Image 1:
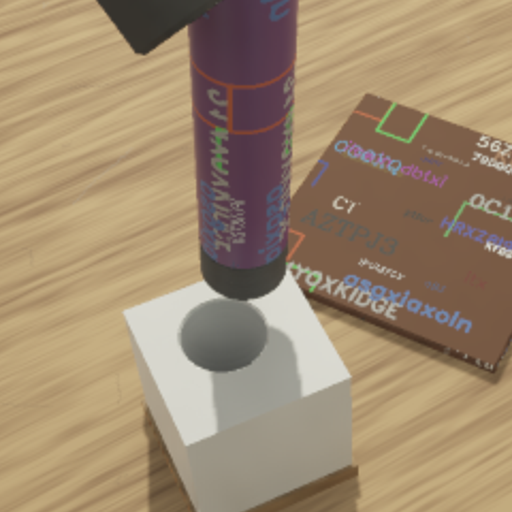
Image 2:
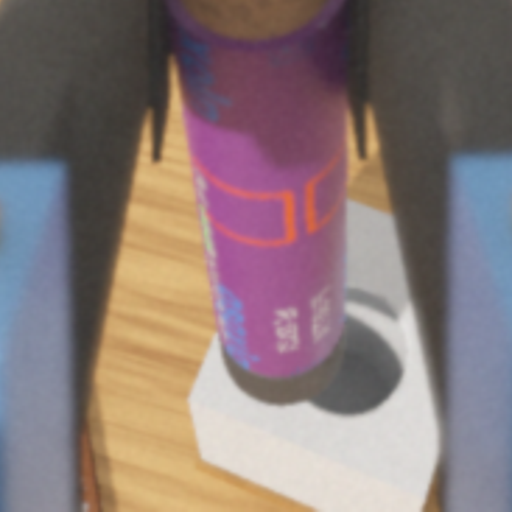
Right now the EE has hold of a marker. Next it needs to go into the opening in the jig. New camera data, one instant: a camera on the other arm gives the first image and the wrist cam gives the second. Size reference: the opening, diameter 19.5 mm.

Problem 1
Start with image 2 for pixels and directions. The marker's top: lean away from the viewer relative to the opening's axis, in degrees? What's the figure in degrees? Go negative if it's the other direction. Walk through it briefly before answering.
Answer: If it were straight, the marker would be seen about 16° from end-on
It's seen about 21° from end-on
Its top leans 21 - 16 = 5° away from the viewer, so its bottom points toward the viewer
Answer: 5
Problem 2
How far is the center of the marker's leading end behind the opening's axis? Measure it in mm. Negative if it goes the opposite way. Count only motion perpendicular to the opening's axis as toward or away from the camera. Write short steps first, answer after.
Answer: Image 2: bottom at [282, 342], opening at [347, 348]
Image 1: bottom at [243, 267], opening at [223, 334]
Let g be the gap along the axis, d the offset away from image 2's camera, and s the offset to the right in image 2
s ≈ -10.1 mm
In image 2 it looks -0.5 mm out along the axis: 0.28 g + 0.96 d + 0.08 s = -0.5
In image 1 it looks 13.8 mm out along the axis: 0.58 g - 0.68 d - 0.45 s = 13.8
Solving: g = 12.2 mm, d = -3.2 mm
Answer: -3.2
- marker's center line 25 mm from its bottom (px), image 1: [243, 196]
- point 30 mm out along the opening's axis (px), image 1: [210, 250]
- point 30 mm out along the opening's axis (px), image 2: [353, 284]
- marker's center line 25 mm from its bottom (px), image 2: [277, 272]
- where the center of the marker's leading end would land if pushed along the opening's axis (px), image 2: [283, 366]
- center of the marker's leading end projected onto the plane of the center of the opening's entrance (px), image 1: [247, 300]
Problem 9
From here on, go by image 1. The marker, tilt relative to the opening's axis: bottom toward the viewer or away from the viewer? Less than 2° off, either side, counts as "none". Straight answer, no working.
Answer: away
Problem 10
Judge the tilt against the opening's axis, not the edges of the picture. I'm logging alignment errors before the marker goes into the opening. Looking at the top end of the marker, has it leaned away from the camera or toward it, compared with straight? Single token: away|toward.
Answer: toward
